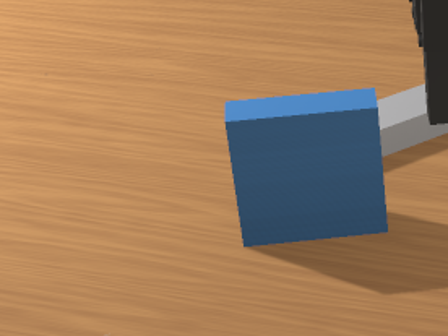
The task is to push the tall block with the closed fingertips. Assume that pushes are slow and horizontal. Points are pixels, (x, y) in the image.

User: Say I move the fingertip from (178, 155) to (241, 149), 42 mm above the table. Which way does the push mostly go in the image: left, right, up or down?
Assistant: right

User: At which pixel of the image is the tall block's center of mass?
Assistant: (308, 168)

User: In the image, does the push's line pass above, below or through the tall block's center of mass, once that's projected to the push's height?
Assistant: Through it

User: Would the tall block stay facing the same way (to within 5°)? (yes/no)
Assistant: yes
